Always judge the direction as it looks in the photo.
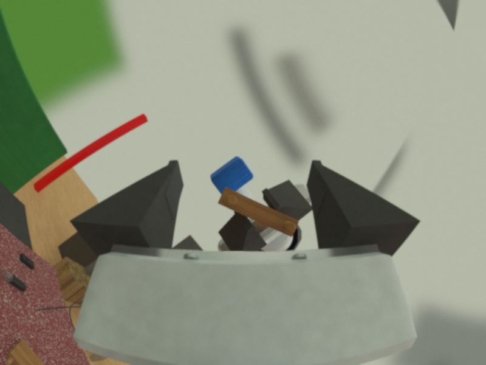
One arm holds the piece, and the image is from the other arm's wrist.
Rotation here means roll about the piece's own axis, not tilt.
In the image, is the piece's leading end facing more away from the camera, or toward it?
toward
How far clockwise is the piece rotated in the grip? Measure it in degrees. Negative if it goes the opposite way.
-29
